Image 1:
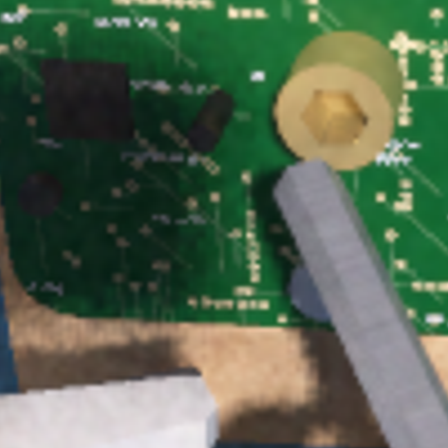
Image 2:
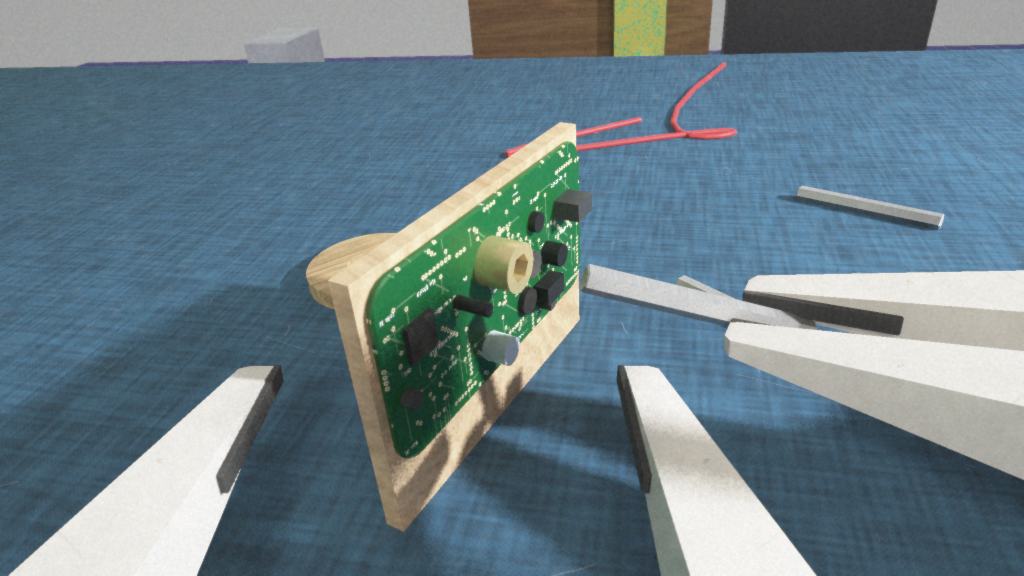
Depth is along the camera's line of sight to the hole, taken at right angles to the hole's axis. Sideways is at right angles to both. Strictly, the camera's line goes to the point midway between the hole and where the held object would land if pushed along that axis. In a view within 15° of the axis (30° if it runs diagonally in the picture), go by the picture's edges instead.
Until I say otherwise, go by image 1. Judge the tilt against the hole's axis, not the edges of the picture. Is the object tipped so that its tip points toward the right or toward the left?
Its tip points toward the left.
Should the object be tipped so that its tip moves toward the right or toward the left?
Its tip should move toward the right.
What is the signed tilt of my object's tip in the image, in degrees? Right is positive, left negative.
-34°
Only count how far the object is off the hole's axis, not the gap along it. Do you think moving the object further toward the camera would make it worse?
Yes
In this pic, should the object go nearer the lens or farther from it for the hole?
Farther
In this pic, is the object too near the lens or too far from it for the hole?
Too near
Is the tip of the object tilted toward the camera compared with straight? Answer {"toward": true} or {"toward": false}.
{"toward": true}
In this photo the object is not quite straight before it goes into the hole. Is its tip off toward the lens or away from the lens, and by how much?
Toward the lens, 9°
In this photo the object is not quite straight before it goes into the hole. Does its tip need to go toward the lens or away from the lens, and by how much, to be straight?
Away from the lens, 9°
